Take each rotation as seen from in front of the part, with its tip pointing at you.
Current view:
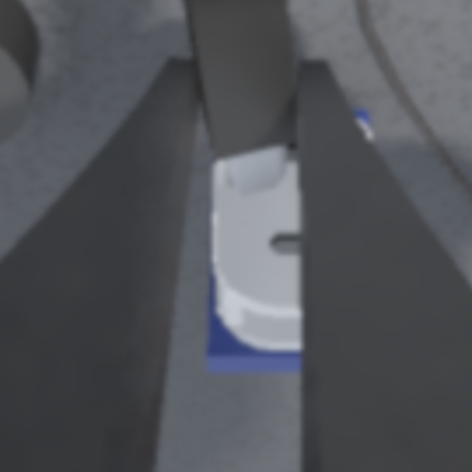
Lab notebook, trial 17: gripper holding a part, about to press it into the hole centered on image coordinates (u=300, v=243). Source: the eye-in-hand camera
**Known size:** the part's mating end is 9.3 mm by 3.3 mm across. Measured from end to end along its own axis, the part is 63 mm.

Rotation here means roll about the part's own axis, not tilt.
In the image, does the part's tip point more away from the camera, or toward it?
away
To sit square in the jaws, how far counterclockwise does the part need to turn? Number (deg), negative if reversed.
15.4
